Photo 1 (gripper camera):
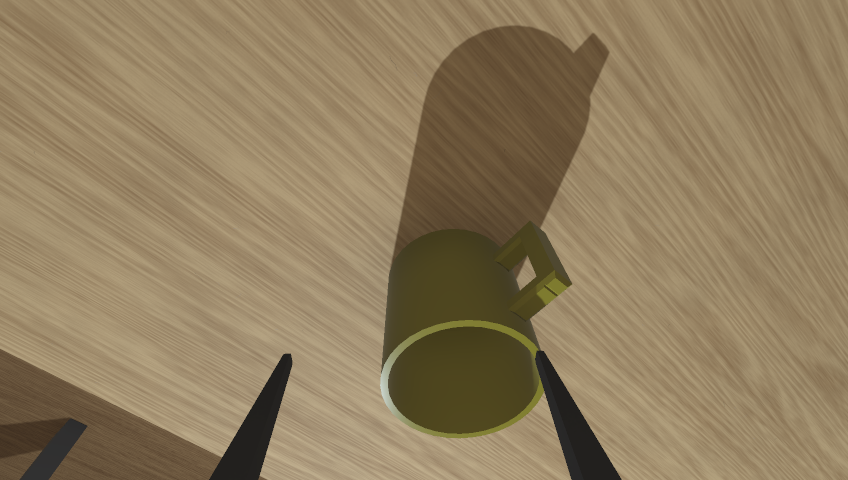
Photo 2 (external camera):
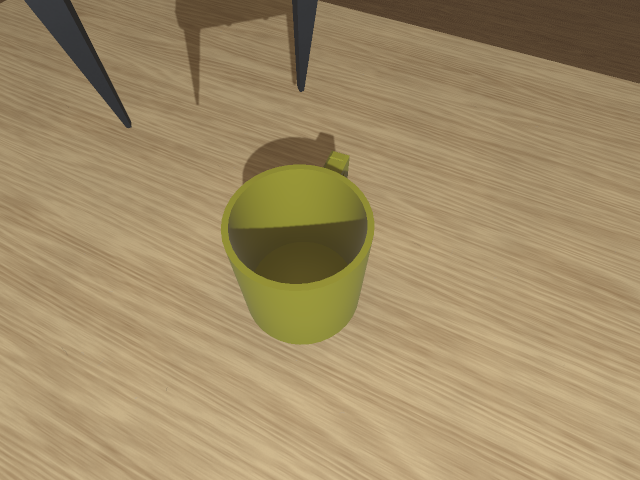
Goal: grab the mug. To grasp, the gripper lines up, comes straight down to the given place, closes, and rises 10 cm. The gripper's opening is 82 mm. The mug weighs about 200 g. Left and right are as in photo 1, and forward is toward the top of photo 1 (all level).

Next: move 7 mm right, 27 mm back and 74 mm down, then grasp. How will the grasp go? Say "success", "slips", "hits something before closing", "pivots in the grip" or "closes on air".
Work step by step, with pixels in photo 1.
Open fingertips: (347, 290) and (507, 288)
Their height above the table: 42 mm
Way in: a finger hits the mug at (524, 336).
Answer: hits something before closing

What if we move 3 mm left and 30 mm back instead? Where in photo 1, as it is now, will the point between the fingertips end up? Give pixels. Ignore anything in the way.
(406, 415)

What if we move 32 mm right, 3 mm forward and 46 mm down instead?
(489, 271)

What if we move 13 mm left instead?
(377, 356)

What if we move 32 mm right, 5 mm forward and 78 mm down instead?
(479, 229)

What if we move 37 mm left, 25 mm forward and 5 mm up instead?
(289, 309)

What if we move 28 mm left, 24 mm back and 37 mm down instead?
(350, 335)

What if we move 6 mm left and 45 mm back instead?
(399, 441)

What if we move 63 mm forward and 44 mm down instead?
(412, 133)
